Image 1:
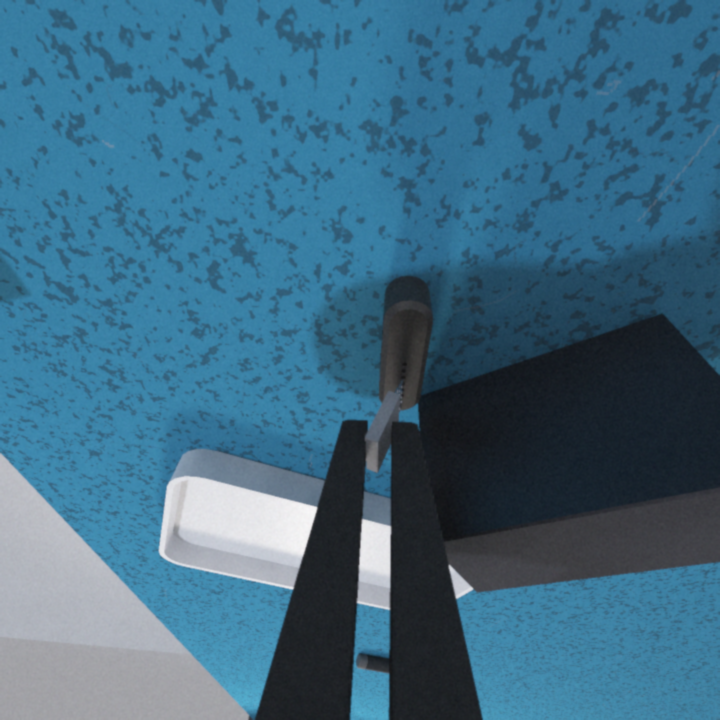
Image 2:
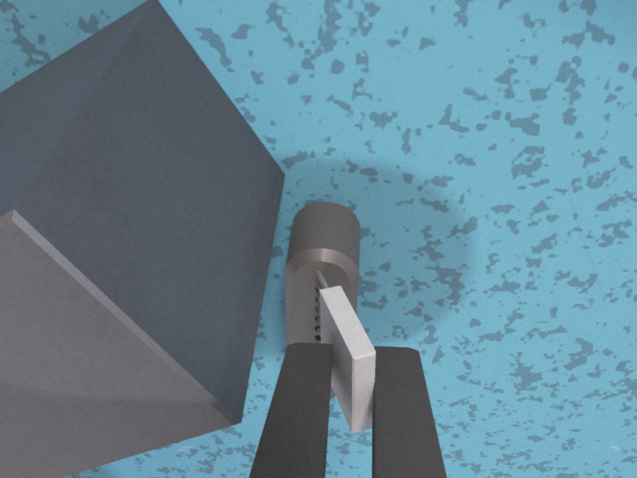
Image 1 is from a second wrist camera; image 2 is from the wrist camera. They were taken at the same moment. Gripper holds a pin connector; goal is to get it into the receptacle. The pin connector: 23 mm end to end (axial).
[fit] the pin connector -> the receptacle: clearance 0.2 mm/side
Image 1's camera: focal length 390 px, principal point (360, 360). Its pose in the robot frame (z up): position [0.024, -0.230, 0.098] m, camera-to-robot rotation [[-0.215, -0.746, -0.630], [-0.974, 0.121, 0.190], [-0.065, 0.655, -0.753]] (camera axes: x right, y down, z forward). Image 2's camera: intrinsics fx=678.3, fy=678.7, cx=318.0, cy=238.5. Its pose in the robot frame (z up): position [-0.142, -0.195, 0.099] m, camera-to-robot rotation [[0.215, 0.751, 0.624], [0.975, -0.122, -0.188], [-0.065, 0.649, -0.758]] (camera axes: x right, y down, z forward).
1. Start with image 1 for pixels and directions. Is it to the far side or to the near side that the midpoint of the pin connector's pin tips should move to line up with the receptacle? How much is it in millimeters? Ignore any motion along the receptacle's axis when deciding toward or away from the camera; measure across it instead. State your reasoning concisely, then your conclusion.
Image 1: tip at (401, 393), receptacle at (402, 380)
Image 2: tip at (319, 301), receptacle at (318, 314)
Let g be the gap along the axis, d the offset away from image 1's camera, and s the offset to the right in image 1
s ≈ -0.5 mm
In image 1 it looks 3.8 mm out along the axis: 0.69 g + 0.72 d = 3.8
In image 2 it looks -2.2 mm out along the axis: 0.73 g - 0.67 d + 0.1 s = -2.2
Solving: g = 1.0 mm, d = 4.3 mm
Final answer: Near side, 4.3 mm
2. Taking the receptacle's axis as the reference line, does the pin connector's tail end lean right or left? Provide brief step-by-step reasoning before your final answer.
Tip at (401, 393)
20 mm back along its center line: (375, 447)
If it were straight, that would be at (402, 448)
The difference has a component of 27.1 px left
At about 3.78 px/mm, that's 27.1 / 3.78 = 7.2 mm
Its tail end leans asin(7.2 / 20) = 21° that way, so its tip points right
Final answer: Left
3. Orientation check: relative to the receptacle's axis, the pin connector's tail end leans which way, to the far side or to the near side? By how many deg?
Far side, 5°
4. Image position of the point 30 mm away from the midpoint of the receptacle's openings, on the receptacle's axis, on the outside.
(405, 469)
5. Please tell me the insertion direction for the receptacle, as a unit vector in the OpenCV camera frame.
[0.07, -0.66, 0.75]
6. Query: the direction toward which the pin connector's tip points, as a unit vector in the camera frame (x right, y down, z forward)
[0.41, -0.68, 0.61]
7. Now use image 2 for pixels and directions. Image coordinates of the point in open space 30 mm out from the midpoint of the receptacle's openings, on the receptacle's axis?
(305, 464)
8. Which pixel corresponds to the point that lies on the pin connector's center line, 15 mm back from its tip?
(346, 359)
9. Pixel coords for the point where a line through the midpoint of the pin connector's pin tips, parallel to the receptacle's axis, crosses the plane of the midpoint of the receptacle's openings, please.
(319, 297)
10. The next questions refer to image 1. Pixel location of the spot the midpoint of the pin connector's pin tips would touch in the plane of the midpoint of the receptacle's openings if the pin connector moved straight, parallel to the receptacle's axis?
(401, 391)
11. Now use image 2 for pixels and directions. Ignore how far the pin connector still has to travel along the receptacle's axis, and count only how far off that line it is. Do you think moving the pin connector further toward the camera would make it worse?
Yes
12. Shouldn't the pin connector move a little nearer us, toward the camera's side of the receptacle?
No
